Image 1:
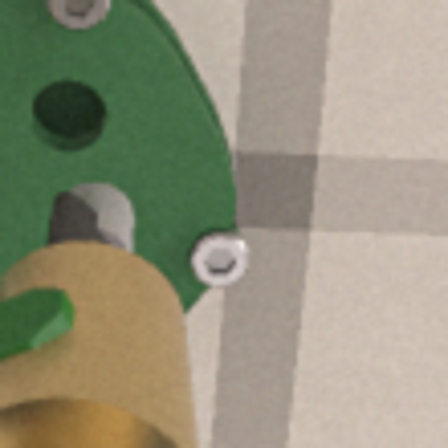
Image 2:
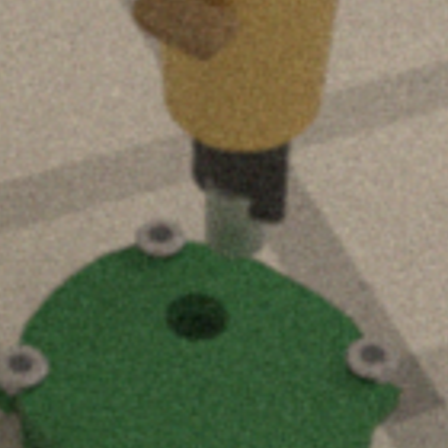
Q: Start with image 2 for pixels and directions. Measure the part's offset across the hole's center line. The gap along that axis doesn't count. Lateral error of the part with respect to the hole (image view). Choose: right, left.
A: Right
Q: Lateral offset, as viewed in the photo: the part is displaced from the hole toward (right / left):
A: Right
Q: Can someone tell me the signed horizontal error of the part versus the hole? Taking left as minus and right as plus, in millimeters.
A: +4.3 mm
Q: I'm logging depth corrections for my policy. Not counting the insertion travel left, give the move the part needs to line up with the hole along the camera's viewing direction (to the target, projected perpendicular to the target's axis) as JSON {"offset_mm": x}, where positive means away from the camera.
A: {"offset_mm": 1.7}
